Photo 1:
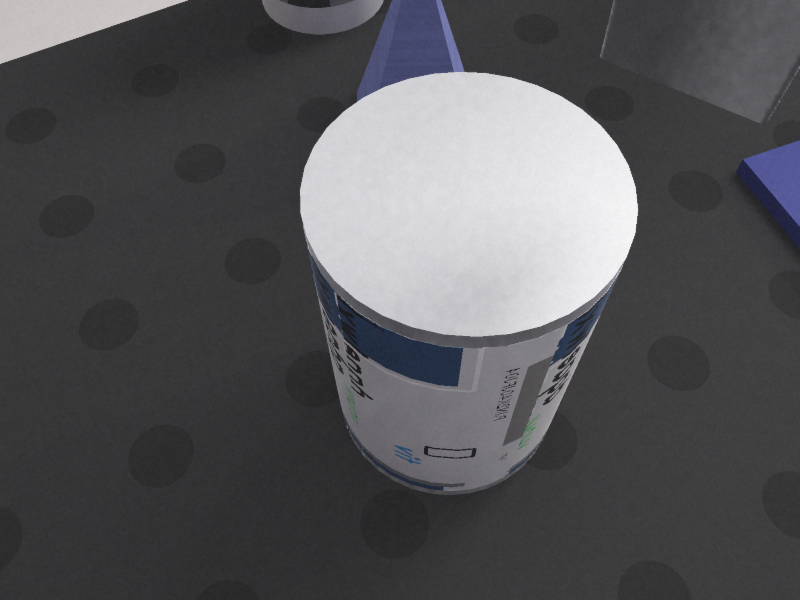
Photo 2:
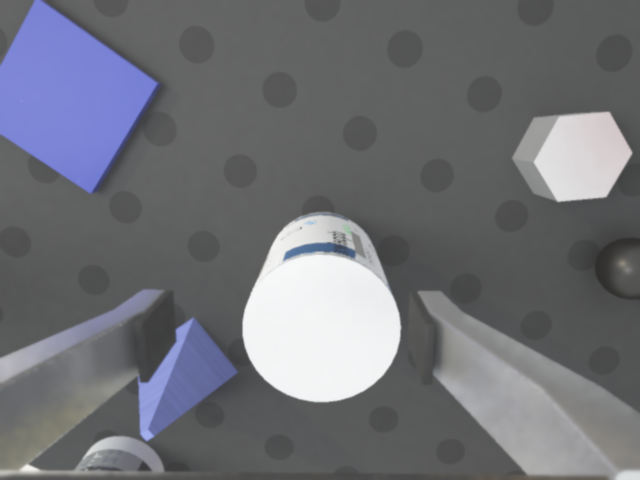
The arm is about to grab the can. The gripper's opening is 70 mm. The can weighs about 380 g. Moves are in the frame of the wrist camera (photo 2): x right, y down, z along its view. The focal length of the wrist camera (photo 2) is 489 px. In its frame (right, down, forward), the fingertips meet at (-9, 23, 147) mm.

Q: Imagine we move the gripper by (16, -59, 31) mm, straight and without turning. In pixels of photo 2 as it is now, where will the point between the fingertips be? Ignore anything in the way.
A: (339, 141)

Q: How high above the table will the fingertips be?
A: 142 mm

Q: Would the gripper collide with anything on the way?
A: No.

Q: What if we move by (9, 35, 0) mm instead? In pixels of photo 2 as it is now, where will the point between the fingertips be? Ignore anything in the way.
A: (321, 433)

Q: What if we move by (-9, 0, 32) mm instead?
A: (272, 303)

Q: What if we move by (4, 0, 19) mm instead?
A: (307, 307)

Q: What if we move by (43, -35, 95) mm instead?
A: (388, 216)
